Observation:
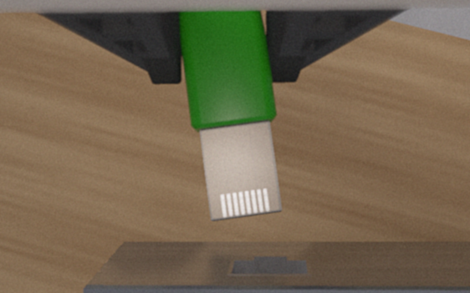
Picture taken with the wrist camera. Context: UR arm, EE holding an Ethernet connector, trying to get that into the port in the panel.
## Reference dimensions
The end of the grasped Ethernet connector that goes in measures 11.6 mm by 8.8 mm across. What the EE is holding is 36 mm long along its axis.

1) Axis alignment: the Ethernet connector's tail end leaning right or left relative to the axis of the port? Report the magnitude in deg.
Left, 7 deg

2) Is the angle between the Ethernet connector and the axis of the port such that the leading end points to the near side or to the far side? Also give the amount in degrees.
Near side, 9 deg

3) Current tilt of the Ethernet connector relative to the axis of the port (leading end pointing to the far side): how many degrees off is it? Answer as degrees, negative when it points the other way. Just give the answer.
-9

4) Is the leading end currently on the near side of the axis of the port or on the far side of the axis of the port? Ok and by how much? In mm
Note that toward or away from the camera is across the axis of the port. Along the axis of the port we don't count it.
0 mm

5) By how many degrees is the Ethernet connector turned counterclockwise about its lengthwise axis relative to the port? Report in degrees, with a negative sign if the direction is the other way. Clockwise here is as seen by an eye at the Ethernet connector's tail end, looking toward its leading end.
5
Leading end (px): (246, 215)
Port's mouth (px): (269, 267)
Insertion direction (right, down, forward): [0.02, 1.00, 0.02]
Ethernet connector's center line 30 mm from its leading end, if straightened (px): (243, 34)
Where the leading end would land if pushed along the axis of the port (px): (247, 268)
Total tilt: 11 deg
